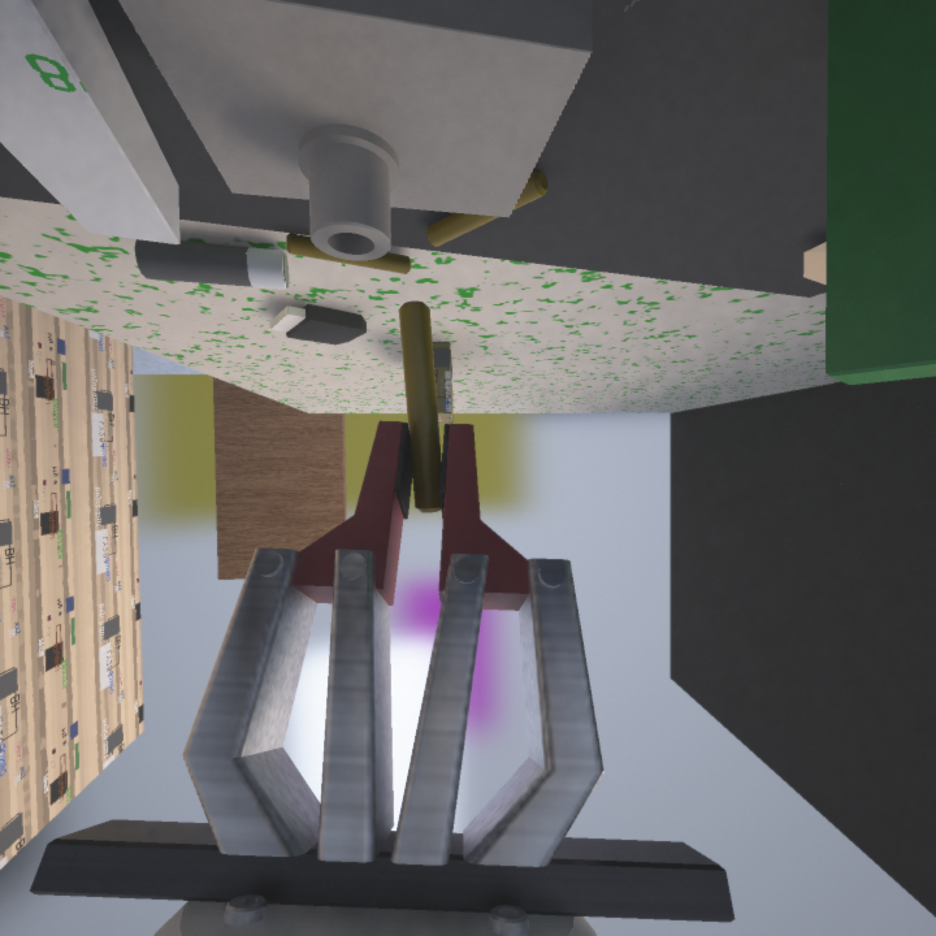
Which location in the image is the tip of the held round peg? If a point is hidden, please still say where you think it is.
(413, 304)
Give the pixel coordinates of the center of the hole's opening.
(351, 244)
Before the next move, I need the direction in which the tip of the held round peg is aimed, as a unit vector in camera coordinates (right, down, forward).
[-0.07, -0.99, -0.09]
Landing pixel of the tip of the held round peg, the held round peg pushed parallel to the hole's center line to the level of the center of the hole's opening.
(413, 261)
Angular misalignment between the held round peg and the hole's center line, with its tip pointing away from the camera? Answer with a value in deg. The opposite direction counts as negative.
-3
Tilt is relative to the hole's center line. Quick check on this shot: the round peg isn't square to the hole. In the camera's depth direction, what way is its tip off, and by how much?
Toward the camera, 3°
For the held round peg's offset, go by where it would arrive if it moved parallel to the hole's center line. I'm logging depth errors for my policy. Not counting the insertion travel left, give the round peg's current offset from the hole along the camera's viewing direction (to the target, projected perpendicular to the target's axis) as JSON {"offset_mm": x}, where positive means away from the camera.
{"offset_mm": 6.1}
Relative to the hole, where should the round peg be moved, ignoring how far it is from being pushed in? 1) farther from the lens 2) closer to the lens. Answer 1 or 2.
2
